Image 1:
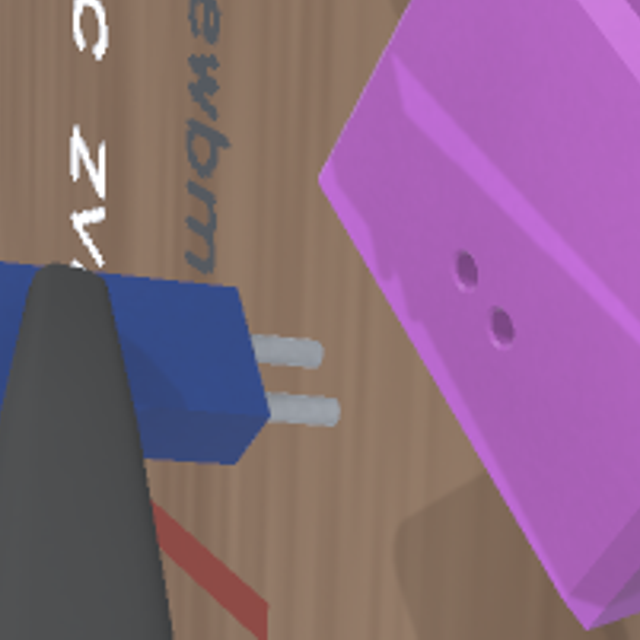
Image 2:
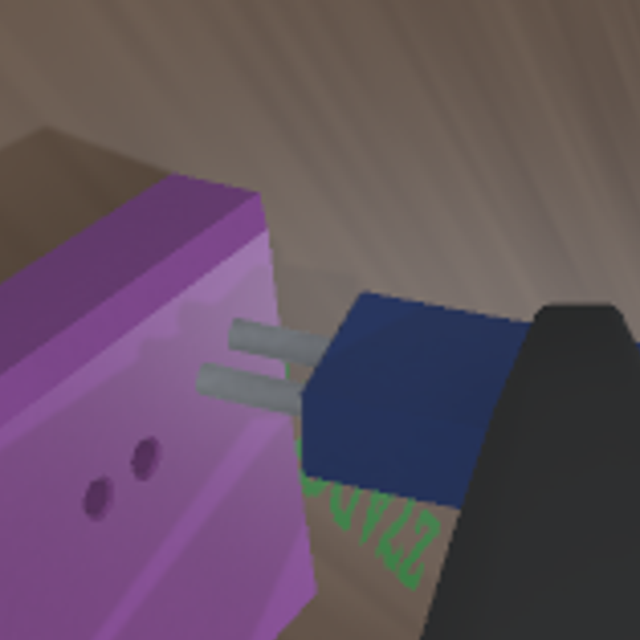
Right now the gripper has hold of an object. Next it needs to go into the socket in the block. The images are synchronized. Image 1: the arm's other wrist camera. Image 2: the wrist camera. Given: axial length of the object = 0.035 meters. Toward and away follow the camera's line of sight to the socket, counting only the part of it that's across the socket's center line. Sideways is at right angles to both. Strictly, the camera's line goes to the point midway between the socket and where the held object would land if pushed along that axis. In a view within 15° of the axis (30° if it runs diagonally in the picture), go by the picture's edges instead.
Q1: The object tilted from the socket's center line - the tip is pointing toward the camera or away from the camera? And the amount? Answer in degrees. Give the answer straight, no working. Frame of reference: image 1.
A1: 1 degree toward
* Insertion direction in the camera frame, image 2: [-0.92, -0.14, 0.38]
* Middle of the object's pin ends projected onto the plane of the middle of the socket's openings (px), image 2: (116, 324)
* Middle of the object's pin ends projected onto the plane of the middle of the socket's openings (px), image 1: (413, 361)

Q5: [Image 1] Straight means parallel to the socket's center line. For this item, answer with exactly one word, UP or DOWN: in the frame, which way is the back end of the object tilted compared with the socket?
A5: UP
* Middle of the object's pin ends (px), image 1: (324, 382)
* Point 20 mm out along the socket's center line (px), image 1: (247, 352)
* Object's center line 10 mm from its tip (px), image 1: (204, 371)
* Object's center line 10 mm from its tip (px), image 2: (375, 389)

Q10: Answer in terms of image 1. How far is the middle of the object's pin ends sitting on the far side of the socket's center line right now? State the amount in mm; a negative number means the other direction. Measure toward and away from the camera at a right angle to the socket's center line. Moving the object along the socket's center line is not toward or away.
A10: +10.5

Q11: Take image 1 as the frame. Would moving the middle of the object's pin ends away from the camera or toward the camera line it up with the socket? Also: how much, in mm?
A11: 10.5 mm toward
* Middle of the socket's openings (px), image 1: (481, 299)
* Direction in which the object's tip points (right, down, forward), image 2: [-0.98, -0.16, 0.11]
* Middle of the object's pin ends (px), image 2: (218, 355)
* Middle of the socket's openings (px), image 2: (123, 478)
